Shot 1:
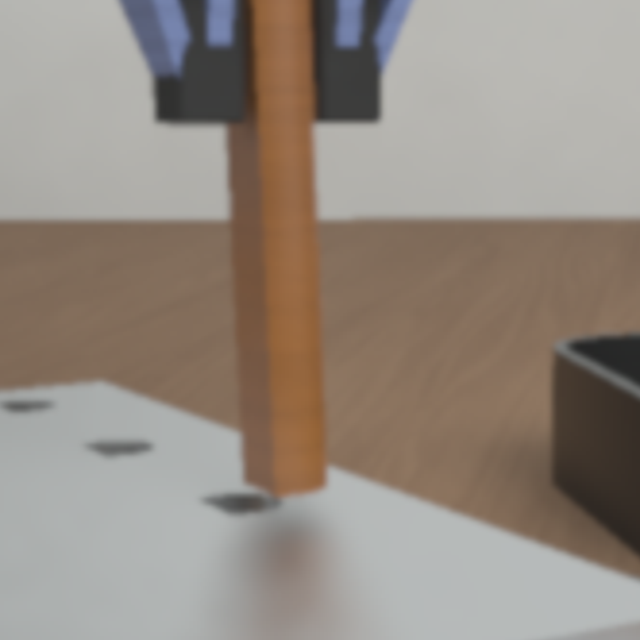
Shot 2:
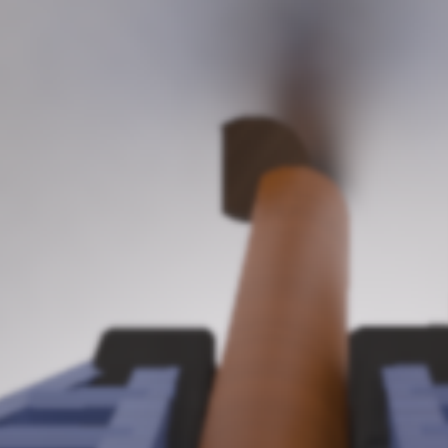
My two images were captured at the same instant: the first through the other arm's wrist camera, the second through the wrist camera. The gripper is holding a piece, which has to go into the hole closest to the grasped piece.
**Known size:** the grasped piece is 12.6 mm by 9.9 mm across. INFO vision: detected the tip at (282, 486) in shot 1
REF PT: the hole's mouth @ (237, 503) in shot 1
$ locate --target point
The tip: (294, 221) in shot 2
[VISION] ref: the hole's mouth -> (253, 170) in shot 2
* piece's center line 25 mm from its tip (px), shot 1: (274, 305)
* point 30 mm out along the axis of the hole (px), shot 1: (229, 287)
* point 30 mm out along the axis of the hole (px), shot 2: (238, 251)
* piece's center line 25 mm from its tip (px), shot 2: (284, 295)
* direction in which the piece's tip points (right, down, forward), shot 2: [0.03, -0.23, 0.97]
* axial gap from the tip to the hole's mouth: 2.9 mm
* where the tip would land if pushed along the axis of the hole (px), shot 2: (294, 213)
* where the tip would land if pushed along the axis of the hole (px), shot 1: (282, 506)
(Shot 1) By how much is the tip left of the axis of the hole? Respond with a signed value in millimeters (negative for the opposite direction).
-6.3
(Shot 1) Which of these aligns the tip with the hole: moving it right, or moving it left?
left
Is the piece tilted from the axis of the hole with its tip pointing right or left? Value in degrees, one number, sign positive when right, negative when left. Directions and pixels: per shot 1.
1
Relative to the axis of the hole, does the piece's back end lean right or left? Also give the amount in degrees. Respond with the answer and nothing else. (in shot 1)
1 deg left
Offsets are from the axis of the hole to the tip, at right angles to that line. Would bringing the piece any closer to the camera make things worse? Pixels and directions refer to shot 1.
Yes
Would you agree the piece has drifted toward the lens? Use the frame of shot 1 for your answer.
Yes
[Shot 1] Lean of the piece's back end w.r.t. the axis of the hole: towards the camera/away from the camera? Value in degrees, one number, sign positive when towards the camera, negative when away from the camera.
0
